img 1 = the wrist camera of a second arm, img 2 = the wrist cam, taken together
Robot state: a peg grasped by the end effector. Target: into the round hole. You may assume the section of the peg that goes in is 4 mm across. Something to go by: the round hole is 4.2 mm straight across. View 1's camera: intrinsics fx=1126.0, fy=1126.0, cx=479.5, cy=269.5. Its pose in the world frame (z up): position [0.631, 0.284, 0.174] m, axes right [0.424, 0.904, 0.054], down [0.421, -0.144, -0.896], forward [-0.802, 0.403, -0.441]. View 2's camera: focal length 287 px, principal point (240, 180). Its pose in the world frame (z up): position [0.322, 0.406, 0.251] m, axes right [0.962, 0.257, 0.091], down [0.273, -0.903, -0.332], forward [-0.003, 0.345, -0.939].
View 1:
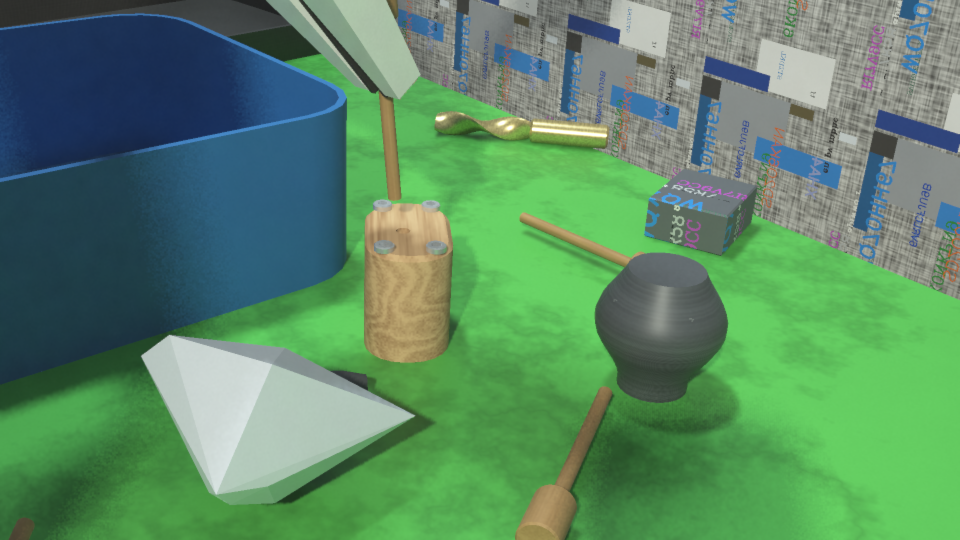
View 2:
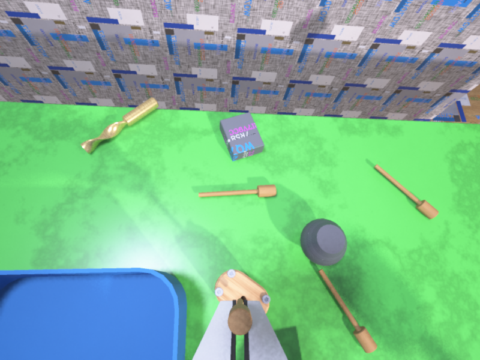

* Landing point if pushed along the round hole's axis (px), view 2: (238, 300)
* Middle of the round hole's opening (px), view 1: (403, 230)
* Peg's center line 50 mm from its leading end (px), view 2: (239, 314)
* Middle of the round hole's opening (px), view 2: (243, 299)
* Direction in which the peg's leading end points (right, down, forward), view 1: [0.05, 0.91, 0.41]
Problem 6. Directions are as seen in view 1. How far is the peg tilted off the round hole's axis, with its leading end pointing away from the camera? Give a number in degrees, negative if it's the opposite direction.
-2
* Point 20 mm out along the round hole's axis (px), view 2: (246, 300)
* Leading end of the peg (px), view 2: (239, 301)
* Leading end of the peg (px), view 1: (394, 198)
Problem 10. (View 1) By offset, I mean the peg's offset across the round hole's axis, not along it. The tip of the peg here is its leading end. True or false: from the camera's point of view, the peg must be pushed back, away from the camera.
False
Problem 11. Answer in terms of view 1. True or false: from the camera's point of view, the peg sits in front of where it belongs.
False
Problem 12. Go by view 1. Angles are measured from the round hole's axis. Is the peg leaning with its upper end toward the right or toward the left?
Its upper end is leaning toward the left.
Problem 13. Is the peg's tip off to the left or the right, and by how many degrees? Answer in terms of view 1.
The right, 6°
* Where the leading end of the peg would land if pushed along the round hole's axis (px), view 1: (394, 227)
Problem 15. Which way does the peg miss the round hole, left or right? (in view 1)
left
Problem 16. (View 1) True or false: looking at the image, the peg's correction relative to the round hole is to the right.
True
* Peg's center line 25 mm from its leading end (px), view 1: (387, 116)
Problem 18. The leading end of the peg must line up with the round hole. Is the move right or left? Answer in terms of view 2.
Right
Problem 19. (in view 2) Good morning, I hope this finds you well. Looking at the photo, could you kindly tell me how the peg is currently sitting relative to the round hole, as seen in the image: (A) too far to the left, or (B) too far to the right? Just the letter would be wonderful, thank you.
A
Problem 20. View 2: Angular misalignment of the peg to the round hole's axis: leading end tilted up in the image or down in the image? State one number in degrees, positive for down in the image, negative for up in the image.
-3
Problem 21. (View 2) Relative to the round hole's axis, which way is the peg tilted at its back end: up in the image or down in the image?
Down
